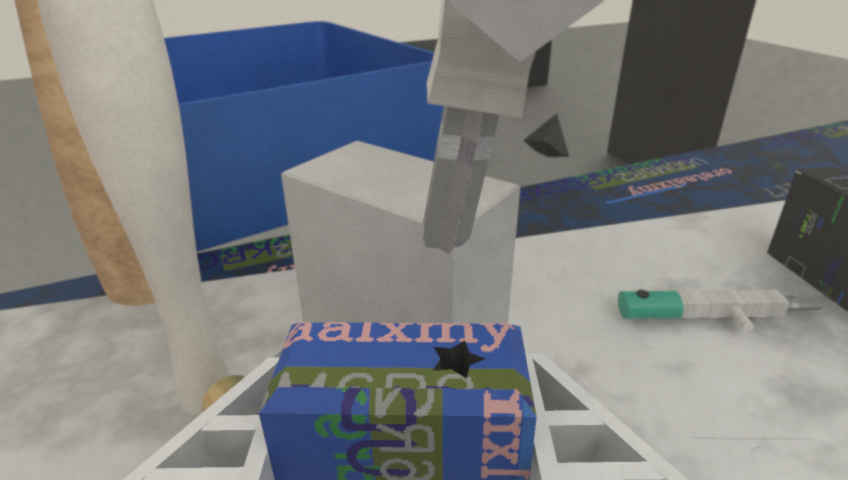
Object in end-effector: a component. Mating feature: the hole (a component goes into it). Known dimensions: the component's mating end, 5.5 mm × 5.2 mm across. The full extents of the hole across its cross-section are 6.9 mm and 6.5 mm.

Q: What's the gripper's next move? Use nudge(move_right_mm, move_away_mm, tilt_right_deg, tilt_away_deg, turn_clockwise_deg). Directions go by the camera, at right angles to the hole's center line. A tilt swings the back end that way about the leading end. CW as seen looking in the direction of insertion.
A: nudge(1.7, -1.1, -10, 1, 2)
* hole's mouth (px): (456, 358)
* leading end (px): (442, 243)
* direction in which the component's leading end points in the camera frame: [-0.16, 0.84, 0.51]
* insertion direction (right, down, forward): [0.02, 0.86, 0.50]
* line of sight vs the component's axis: 59°
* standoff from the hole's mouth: 15.6 mm
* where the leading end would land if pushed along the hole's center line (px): (442, 352)
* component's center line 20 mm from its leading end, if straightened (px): (441, 53)
